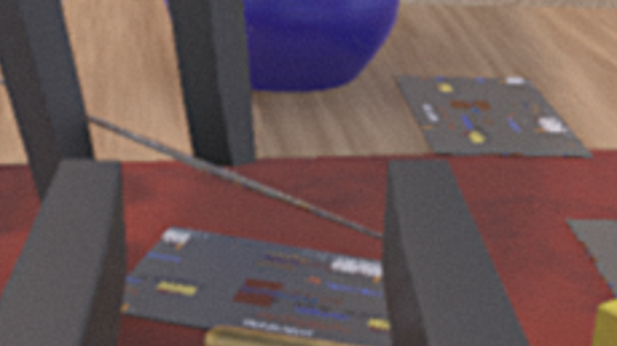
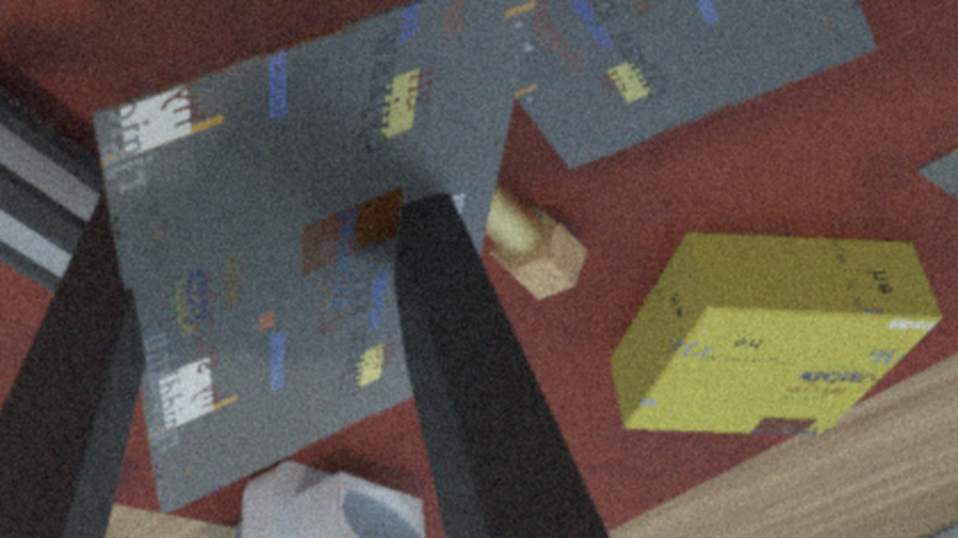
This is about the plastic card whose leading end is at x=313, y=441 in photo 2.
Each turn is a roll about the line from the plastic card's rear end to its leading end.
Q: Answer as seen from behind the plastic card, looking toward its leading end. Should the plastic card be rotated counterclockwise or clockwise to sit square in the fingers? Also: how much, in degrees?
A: clockwise, 28°
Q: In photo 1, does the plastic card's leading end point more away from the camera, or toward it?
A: toward
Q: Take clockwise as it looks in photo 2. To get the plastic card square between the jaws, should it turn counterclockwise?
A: no
